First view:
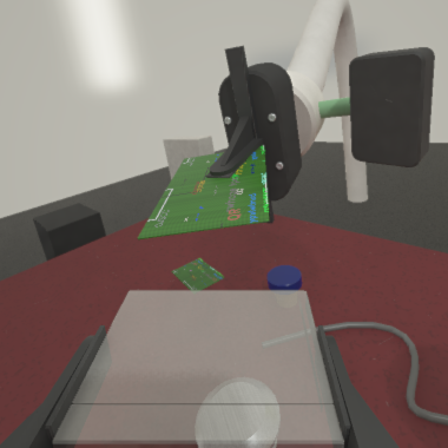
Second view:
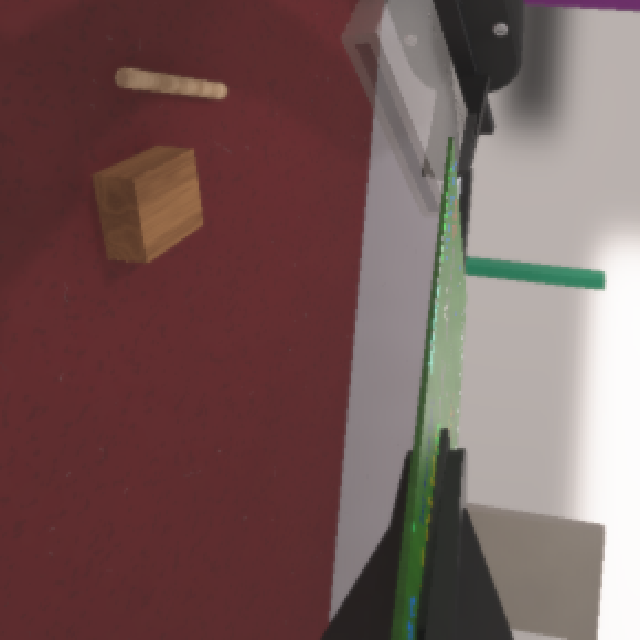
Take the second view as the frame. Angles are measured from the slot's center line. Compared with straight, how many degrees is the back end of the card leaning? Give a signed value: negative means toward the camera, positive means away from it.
-3°
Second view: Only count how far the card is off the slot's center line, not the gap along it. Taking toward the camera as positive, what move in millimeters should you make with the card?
1 mm
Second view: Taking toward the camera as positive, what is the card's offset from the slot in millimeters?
-1 mm
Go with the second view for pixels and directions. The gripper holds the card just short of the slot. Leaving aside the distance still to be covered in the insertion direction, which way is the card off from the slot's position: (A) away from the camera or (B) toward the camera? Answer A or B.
A
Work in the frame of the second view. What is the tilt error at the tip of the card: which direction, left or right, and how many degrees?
Left, 3°
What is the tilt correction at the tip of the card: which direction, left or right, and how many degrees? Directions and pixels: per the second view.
Right, 3°
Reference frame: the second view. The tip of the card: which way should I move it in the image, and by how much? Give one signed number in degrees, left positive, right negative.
-3°
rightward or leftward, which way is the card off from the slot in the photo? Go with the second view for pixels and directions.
rightward
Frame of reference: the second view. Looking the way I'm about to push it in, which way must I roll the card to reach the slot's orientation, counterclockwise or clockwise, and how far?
Counterclockwise, 10°.
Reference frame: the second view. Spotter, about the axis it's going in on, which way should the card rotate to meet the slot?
Counterclockwise
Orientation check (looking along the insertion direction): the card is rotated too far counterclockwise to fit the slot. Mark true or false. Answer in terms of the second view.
False
